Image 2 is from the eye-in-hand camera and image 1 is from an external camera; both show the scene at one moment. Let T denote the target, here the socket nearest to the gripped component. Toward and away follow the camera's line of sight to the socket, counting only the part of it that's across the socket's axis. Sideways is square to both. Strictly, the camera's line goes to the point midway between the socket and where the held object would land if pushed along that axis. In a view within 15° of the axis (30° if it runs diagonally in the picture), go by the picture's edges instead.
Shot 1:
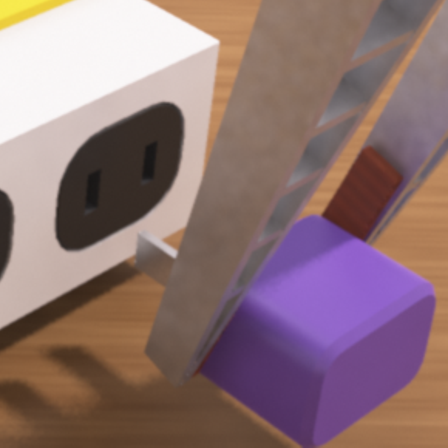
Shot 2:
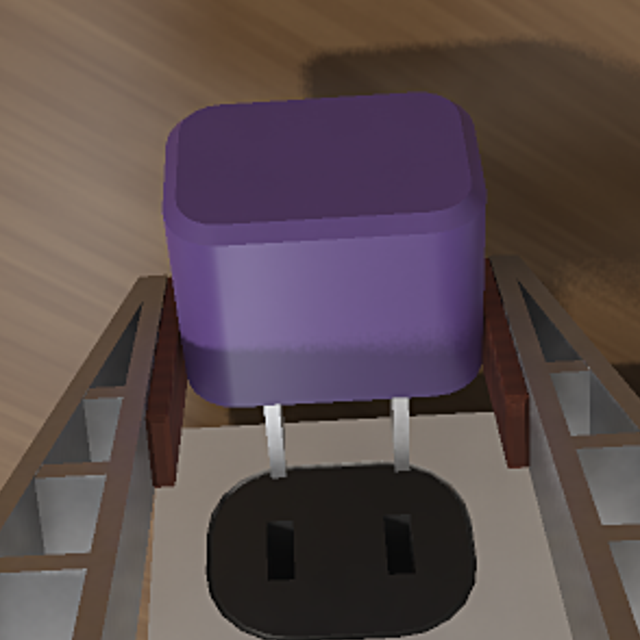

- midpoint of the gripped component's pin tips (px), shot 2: (339, 453)
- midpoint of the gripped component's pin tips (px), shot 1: (166, 231)
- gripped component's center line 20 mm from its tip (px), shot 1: (264, 296)

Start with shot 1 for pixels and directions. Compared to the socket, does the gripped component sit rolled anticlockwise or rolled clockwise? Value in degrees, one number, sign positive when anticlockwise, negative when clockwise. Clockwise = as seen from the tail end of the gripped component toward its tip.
0

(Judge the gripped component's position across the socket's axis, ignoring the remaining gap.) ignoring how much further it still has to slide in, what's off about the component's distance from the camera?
it's too far

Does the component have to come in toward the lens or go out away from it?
in
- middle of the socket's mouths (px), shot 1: (121, 177)
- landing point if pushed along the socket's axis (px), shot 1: (117, 198)
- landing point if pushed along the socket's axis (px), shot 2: (343, 517)
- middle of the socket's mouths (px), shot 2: (339, 547)
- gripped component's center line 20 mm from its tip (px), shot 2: (330, 318)
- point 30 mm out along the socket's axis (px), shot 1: (266, 271)
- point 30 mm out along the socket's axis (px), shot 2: (327, 353)

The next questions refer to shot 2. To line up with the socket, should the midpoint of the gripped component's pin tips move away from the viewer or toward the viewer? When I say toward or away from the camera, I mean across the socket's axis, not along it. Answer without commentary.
toward
